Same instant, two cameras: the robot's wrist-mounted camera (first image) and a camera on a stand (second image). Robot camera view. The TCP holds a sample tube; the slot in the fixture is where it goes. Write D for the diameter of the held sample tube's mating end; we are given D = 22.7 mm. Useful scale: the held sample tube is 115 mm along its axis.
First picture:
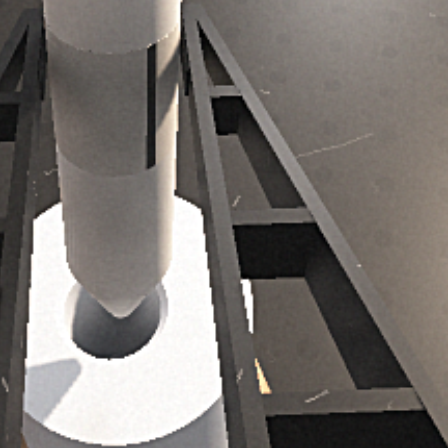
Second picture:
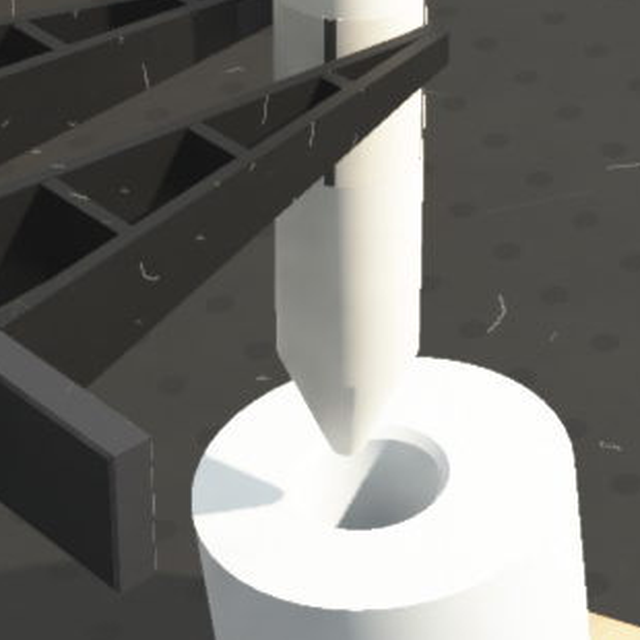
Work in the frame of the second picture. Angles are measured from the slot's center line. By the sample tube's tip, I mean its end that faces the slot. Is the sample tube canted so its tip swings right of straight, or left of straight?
Left
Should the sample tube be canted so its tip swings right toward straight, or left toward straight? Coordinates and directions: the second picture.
Right
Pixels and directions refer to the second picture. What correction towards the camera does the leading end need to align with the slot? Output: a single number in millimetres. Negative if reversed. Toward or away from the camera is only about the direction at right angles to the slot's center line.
-6.2
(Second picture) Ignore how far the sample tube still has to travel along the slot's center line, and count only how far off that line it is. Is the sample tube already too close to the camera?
Yes
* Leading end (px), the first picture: (120, 306)
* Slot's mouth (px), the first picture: (111, 306)
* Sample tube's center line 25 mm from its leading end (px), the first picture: (118, 236)
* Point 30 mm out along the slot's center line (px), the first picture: (99, 240)
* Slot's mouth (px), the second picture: (369, 475)
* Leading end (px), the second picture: (346, 445)
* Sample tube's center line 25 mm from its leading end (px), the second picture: (347, 319)
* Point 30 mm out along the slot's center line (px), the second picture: (349, 332)
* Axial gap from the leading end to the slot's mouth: 12.2 mm
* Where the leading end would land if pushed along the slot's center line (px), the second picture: (354, 502)
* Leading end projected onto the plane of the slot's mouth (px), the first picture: (124, 331)
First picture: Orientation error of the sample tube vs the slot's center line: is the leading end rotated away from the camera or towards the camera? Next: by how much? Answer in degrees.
5° towards
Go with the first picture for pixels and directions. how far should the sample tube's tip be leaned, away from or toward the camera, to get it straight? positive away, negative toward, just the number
+5°
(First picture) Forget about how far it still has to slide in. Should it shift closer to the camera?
No
